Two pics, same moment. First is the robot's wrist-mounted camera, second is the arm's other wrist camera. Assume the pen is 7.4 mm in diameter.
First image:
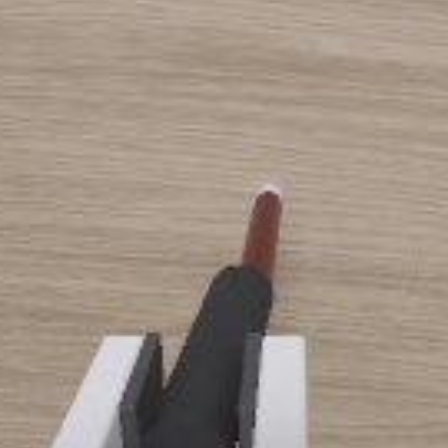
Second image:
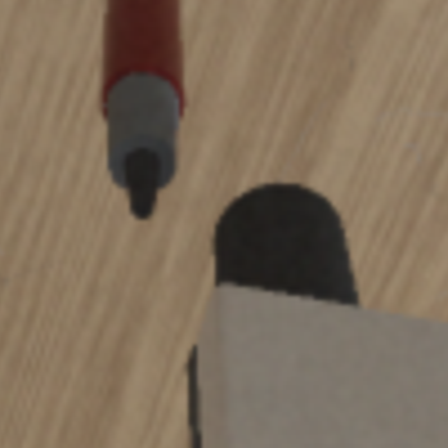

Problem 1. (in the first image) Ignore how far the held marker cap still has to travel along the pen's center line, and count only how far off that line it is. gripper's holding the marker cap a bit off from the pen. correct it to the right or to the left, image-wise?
to the right
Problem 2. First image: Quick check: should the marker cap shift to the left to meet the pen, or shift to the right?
It should shift to the right.
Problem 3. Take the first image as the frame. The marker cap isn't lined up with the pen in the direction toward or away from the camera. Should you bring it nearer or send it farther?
Farther
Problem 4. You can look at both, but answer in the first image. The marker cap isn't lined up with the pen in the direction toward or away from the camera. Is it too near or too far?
Too near
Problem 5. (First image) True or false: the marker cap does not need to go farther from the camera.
False
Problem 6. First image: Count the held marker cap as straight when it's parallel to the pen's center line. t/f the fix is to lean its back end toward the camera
true
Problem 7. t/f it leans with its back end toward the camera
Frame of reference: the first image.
false
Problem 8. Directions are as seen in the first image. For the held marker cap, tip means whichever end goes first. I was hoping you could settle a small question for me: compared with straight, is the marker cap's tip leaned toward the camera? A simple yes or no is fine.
Yes
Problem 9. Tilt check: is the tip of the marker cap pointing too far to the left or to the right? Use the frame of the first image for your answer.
right
